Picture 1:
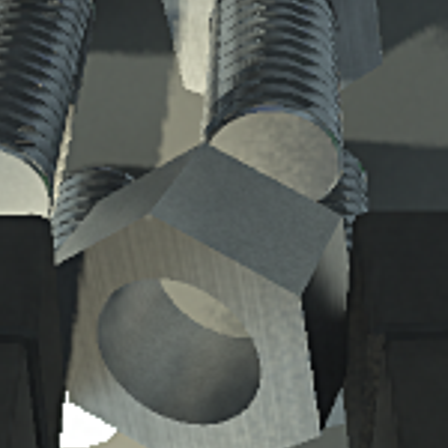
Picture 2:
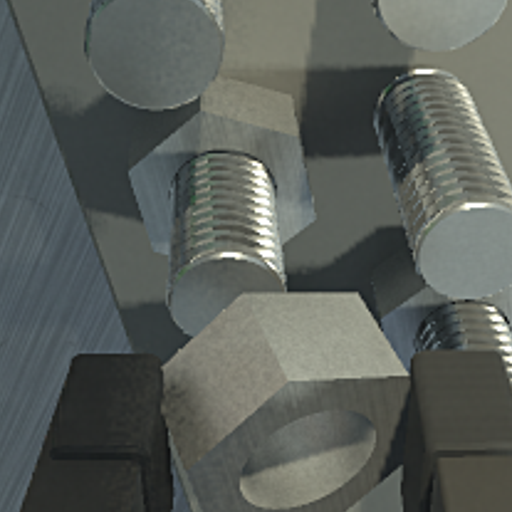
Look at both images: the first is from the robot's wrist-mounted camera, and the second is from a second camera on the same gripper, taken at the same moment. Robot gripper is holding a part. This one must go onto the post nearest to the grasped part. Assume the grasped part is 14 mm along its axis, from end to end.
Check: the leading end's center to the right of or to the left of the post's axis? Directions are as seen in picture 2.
Right
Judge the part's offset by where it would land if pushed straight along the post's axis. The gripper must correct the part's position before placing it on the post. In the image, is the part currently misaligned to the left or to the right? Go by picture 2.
To the right
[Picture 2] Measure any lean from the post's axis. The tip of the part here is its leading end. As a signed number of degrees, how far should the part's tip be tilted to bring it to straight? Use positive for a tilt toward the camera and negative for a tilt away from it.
-9°
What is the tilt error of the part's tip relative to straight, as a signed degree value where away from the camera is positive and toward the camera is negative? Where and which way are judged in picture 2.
-9°
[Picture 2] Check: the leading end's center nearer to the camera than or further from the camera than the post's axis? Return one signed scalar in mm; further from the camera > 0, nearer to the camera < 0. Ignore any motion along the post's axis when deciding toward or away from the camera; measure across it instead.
-1.1
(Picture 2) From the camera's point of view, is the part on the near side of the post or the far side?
The near side.
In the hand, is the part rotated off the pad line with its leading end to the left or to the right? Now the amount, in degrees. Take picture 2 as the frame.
21 degrees left
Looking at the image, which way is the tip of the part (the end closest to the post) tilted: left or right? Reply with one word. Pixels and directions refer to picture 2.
left
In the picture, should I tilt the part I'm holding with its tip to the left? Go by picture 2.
No
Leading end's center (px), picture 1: (227, 270)
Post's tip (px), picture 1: (271, 164)
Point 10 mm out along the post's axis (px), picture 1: (270, 227)
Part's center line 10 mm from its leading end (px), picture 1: (191, 330)
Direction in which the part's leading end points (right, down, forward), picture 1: [0.36, -0.42, 0.83]
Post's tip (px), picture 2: (227, 302)
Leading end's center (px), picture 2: (264, 372)
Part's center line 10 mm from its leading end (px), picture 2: (296, 436)
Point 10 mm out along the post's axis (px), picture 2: (228, 352)
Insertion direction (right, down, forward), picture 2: [-0.06, -0.55, 0.83]
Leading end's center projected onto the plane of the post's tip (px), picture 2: (259, 294)
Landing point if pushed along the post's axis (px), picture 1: (232, 171)
